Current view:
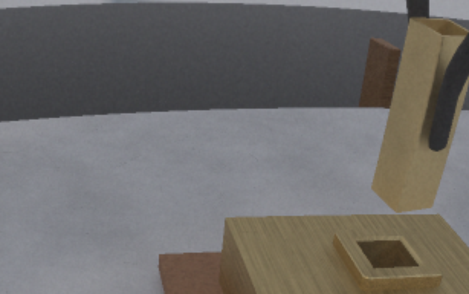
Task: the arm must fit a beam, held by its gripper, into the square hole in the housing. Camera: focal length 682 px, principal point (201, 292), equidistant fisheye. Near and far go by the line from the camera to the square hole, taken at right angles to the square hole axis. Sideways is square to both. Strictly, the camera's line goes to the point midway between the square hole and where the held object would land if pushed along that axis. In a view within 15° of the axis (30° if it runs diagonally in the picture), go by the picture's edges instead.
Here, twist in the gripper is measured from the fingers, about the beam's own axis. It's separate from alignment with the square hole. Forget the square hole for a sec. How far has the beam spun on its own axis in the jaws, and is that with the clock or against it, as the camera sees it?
13 degrees against the clock
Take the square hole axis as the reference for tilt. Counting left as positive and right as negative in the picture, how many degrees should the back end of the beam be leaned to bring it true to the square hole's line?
2°
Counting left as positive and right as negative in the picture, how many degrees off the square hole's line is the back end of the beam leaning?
-2°
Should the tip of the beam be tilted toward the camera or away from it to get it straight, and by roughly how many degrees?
Toward the camera, 4°
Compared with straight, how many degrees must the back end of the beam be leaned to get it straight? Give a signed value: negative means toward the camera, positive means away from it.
+4°
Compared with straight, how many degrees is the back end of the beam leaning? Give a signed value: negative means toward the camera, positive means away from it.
-4°
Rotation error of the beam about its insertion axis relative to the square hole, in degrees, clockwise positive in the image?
-11
